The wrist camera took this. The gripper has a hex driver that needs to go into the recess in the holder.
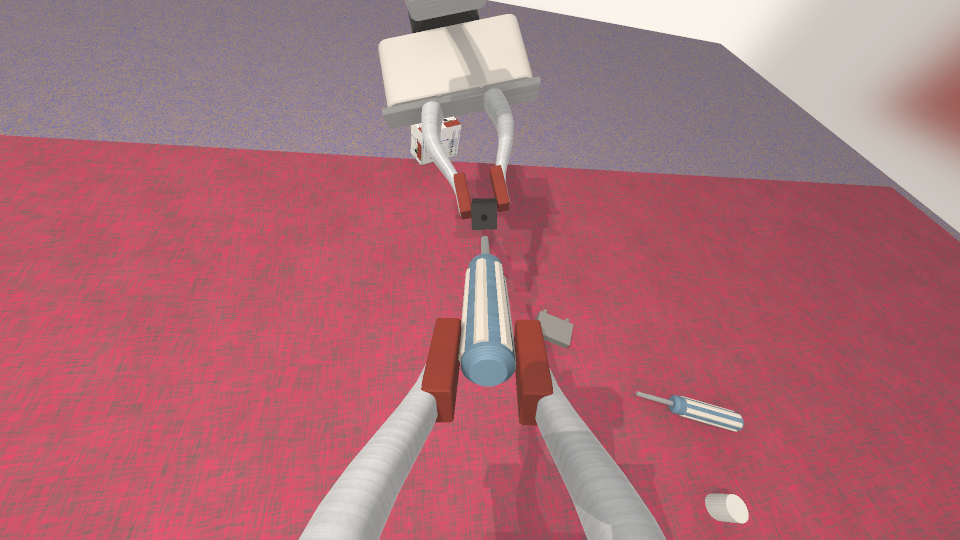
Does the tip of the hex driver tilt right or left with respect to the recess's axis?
Left
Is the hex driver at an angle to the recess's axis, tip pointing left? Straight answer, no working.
Yes
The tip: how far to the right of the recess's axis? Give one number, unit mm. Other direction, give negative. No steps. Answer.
1
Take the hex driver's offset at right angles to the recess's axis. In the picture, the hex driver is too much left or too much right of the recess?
Too much right
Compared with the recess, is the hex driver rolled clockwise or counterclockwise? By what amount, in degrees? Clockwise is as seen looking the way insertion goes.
Can't tell exactly from this view: somewhere between 36° clockwise and 1° clockwise. A closer look or another angle would help.
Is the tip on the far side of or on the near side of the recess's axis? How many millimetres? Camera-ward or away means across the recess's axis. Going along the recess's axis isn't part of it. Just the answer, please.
6 mm to the far side
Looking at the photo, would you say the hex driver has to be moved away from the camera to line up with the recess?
No
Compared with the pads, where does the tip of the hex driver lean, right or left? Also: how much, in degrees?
2° left
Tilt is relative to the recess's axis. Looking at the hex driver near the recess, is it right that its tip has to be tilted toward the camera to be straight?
No
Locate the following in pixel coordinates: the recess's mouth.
[484, 217]
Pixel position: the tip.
[484, 238]
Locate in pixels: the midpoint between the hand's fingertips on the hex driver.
[487, 333]
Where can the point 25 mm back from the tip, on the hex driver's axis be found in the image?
[485, 255]
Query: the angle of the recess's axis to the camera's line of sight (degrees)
16
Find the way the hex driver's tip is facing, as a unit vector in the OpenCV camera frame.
[0.00, -0.48, 0.88]
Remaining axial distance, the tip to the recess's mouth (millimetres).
Can't tell exactly from this far: about 20 to 43 mm. A closer look would help.
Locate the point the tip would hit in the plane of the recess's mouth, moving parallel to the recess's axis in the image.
[485, 226]
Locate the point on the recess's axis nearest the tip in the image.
[483, 228]
